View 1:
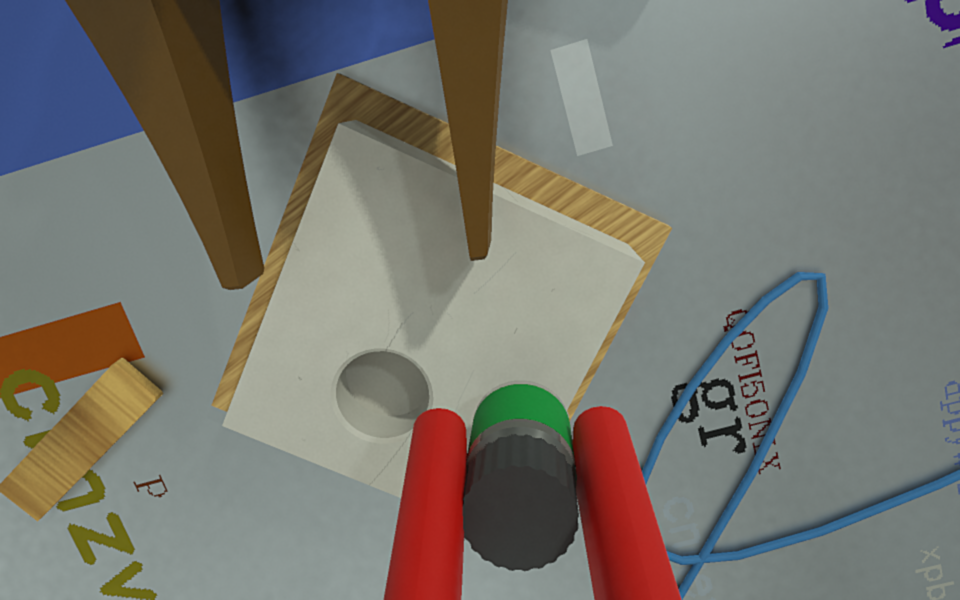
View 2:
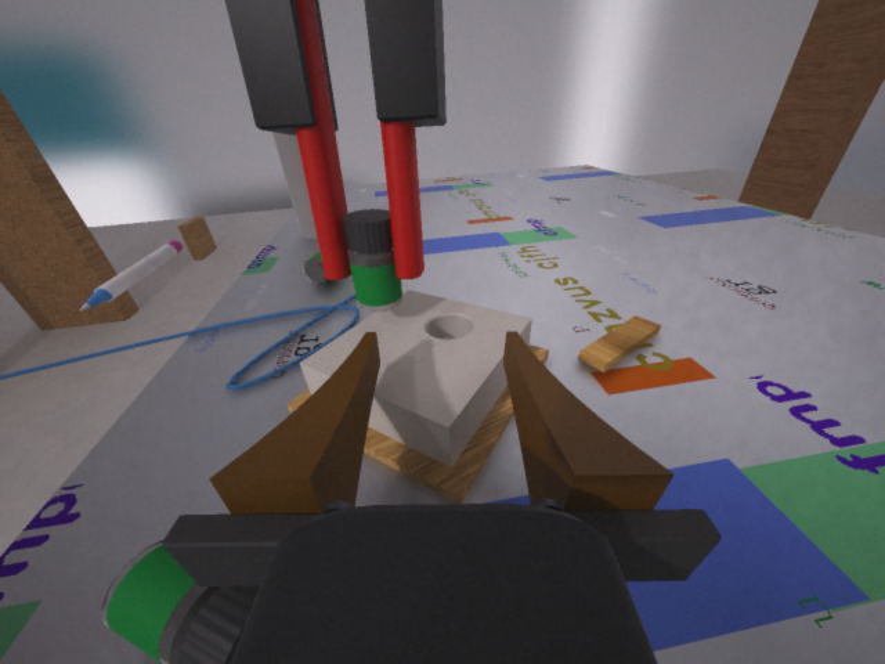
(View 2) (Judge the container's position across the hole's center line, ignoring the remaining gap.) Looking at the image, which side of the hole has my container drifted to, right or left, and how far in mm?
Left, 30.9 mm
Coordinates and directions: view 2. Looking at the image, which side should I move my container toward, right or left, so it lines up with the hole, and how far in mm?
Right, 30.9 mm
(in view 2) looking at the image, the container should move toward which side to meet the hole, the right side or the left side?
the right side
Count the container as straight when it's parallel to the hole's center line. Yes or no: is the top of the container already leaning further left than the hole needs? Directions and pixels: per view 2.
no
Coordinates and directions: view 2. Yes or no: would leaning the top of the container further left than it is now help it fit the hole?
yes
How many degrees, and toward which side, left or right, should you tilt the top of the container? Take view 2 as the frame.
2 degrees, left
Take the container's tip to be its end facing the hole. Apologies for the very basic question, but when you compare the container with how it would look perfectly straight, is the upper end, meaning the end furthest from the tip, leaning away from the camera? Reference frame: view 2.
No
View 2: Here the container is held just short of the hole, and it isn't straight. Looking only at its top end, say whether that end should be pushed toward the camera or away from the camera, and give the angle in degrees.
Away from the camera, 2°
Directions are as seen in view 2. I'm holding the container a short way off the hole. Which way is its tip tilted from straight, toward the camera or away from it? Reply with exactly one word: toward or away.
away
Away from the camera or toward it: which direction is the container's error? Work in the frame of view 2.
Away from the camera.
